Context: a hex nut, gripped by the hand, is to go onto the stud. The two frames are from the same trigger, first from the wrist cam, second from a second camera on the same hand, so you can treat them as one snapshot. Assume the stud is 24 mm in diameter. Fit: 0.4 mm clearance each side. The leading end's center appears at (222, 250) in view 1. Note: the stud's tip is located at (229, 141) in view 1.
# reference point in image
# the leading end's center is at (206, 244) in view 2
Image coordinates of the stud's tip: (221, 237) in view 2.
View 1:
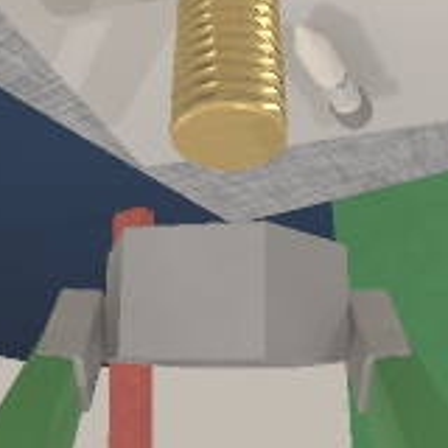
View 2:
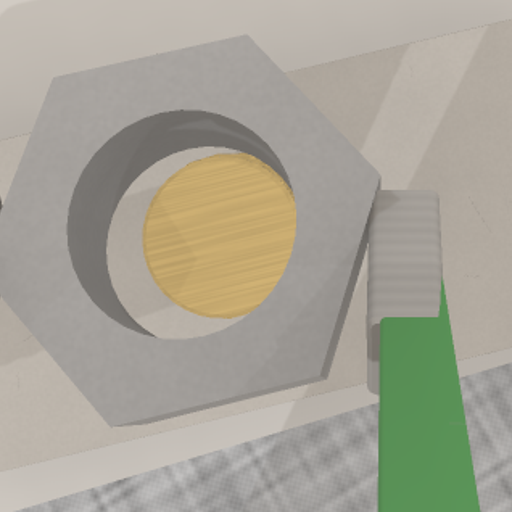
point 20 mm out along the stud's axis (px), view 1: (229, 233)

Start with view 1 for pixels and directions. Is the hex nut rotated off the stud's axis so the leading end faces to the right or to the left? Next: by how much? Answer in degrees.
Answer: 1° right
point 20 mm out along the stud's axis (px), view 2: (199, 249)
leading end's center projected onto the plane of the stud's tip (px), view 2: (230, 231)
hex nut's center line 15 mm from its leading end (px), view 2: (189, 228)

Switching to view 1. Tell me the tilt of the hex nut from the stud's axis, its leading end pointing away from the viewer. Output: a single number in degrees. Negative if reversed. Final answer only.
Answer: -12

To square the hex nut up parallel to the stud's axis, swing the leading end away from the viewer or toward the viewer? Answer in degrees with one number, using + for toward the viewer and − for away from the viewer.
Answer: -12
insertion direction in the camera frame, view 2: [0.00, 0.09, 1.00]
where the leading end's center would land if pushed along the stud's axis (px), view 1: (222, 143)
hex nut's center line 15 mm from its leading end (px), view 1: (221, 333)
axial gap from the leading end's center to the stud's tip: 23.1 mm

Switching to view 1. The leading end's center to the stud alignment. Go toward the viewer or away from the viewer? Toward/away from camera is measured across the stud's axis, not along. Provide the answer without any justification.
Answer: toward

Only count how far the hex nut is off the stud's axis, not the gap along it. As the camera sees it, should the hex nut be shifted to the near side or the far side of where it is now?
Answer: the near side

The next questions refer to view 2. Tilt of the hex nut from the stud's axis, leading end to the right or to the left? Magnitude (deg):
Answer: 1° left

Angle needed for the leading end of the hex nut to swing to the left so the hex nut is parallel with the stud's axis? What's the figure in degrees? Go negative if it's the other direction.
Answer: -1

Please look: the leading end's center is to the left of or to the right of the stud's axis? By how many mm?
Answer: 1.3 mm right
